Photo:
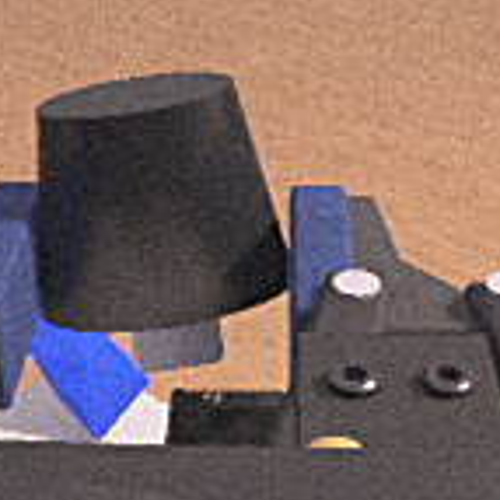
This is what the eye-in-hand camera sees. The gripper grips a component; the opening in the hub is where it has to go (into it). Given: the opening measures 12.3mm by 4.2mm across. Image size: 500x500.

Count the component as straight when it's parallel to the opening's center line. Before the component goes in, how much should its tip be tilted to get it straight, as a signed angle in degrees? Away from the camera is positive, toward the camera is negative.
-2°

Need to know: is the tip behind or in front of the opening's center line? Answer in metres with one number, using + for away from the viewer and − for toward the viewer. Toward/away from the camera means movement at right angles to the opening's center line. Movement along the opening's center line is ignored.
0.009

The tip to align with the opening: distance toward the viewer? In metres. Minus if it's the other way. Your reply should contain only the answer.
0.009

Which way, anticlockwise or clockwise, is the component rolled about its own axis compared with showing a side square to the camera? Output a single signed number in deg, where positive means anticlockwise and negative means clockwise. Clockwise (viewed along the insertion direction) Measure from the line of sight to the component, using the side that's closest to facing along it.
-2

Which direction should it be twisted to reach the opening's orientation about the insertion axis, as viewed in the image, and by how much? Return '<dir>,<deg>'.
clockwise,8

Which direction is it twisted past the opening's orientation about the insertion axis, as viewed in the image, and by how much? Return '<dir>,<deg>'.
counterclockwise,8

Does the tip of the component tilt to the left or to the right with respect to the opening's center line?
Right

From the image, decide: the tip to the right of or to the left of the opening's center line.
Left

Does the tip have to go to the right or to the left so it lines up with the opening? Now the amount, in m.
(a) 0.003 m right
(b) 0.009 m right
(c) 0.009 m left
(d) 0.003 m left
b
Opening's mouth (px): [255, 418]
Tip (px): [180, 361]
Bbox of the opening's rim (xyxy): [204, 407, 307, 430]
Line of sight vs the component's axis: 52°
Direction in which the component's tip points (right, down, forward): [0.10, 0.85, 0.51]
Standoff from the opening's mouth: 0.002 m
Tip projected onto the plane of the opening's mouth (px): [180, 375]
